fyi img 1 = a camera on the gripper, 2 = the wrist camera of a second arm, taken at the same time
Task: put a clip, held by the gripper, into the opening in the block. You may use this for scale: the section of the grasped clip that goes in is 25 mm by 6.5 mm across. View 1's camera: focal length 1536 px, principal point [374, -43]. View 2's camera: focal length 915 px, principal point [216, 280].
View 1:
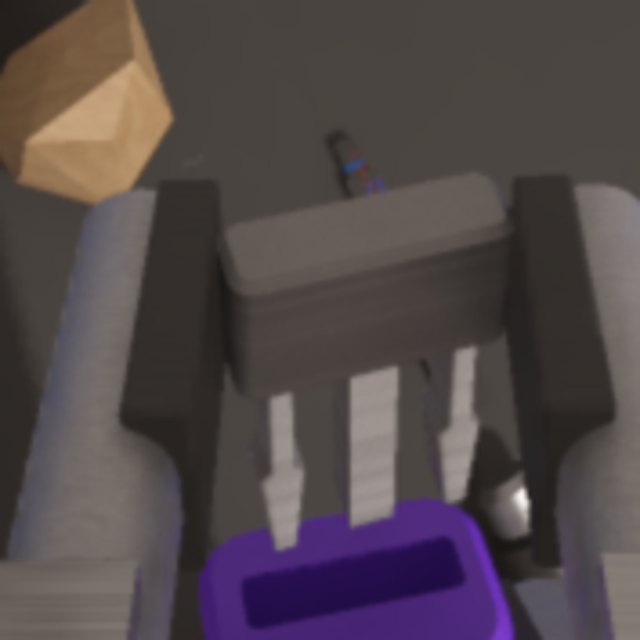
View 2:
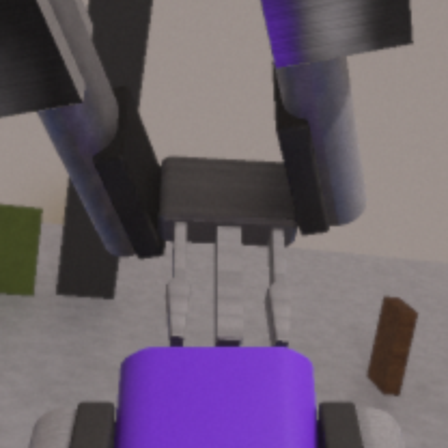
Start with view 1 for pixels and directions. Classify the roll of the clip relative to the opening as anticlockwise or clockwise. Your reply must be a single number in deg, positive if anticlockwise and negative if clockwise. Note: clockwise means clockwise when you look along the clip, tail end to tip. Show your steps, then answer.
Across its tip, its midline runs from [267, 525] to [455, 474]
Matched to the opening, that would run from [265, 518] to [457, 480]
So it's rolled about 5° anticlockwise
Answer: 5
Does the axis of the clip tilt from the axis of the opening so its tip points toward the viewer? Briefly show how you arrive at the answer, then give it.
Tip at [362, 499]
30 mm back along its center line: [365, 321]
If it were straight, that would be at [360, 305]
The difference has a component of 15.2 px toward the viewer
At about 6.89 px/mm, that's 15.2 / 6.89 = 2.2 mm
Its tail end leans asin(2.2 / 30) = 4° that way, so its tip points away from the viewer
Answer: No
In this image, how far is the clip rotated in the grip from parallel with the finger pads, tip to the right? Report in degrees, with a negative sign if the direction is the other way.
-1
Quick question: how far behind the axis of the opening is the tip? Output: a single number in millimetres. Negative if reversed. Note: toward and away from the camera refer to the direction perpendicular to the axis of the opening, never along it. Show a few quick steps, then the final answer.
View 1: tip at [362, 499], opening at [353, 581]
View 2: tip at [228, 347], opening at [218, 383]
Let g be the gap along the axis, d the offset away from view 1's camera, and s the offset to the right in view 1
s ≈ 1.3 mm
In view 1 it looks 8.7 mm out along the axis: 0.6 g + 0.8 d = 8.7
In view 2 it looks 7.0 mm out along the axis: 0.86 g - 0.51 d + 0.11 s = 7.0
Solving: g = 10.0 mm, d = 3.4 mm
Answer: 3.4
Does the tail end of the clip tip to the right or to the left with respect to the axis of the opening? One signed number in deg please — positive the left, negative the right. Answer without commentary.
-1
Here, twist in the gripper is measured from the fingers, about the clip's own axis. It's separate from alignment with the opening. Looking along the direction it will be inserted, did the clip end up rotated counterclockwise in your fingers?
Yes
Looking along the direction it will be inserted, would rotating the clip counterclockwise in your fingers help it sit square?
No
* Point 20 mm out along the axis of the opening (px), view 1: [350, 463]
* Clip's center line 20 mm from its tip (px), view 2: [228, 261]
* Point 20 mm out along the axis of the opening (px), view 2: [218, 295]
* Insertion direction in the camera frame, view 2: [0.00, 0.79, -0.61]
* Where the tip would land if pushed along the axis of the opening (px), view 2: [229, 392]
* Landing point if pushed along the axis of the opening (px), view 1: [363, 556]
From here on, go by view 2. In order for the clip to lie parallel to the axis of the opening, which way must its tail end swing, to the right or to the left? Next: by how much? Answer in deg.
0 deg
